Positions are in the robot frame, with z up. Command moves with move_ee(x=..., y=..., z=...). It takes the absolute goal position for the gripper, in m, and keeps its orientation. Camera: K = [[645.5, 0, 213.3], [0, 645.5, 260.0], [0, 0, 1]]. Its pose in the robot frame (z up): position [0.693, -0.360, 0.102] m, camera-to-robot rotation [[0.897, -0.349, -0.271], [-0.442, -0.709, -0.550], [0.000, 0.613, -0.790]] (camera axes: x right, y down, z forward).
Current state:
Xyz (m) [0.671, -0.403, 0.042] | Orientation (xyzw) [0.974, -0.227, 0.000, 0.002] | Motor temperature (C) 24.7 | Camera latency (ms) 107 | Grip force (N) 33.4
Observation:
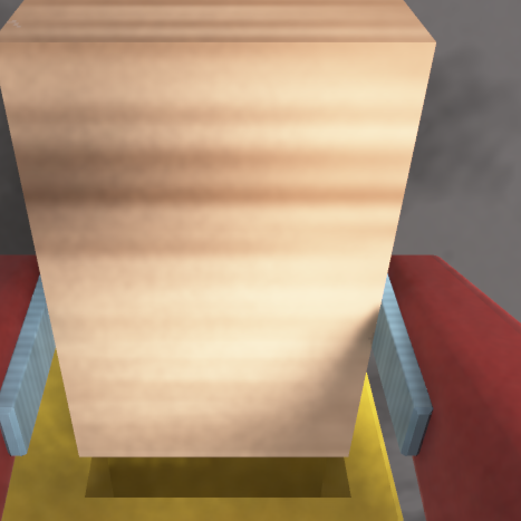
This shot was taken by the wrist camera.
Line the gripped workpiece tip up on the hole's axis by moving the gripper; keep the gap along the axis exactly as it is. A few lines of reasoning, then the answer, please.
Now at [0.671, -0.403, 0.042]
Move by [0.001, 0.000, 0.000]
x: 0.671 + 0.001 = 0.672
y: -0.403 + 0.000 = -0.403
z: 0.042 + 0.000 = 0.042
Answer: move_ee(x=0.672, y=-0.403, z=0.042)
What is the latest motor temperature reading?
24.7 C
